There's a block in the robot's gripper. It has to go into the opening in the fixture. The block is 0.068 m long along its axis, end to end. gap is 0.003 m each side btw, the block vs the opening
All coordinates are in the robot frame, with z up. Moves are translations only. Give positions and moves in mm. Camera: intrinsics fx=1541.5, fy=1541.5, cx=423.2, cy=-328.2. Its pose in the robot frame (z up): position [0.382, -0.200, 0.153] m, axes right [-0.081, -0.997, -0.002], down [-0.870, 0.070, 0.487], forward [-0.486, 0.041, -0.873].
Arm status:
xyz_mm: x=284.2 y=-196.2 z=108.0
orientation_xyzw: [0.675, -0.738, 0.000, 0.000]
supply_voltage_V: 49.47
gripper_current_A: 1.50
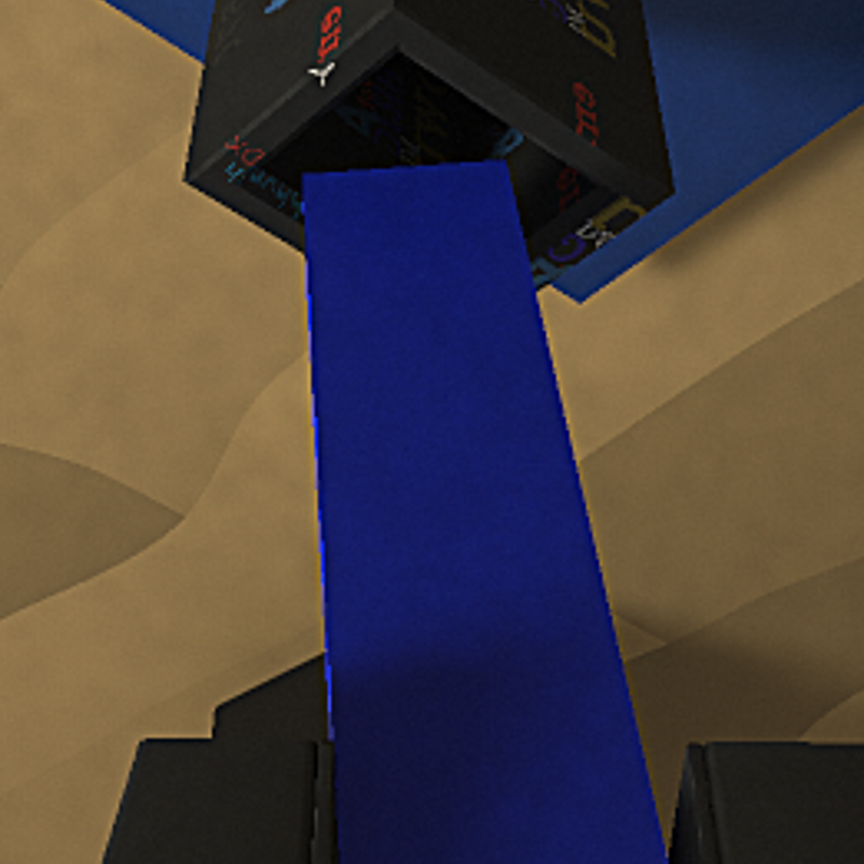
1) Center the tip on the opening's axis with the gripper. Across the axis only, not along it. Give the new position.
x=285.9 y=-198.5 z=108.0
